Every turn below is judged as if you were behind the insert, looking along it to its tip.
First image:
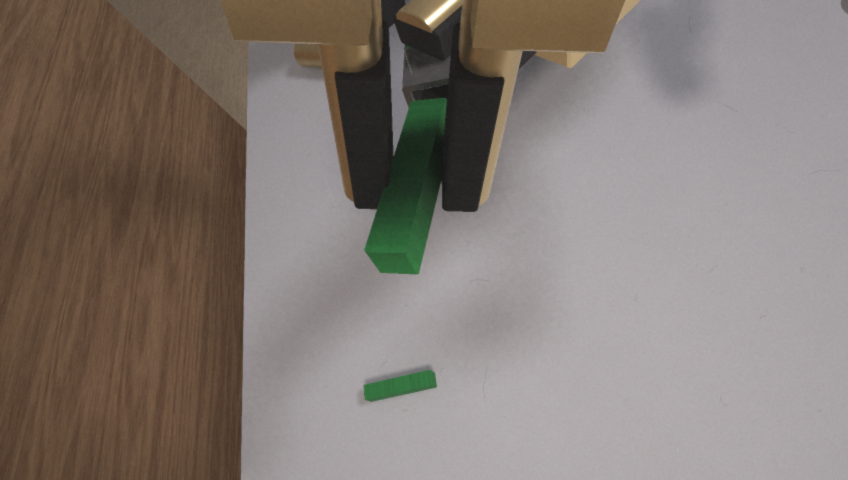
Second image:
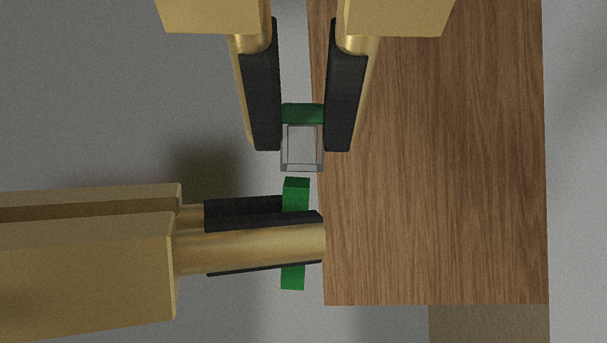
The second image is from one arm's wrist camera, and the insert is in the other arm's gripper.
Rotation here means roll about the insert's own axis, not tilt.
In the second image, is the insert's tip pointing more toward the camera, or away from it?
Toward
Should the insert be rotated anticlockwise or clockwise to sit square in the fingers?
Clockwise
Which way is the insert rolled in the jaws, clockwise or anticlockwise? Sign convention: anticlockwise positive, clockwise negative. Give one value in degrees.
+19
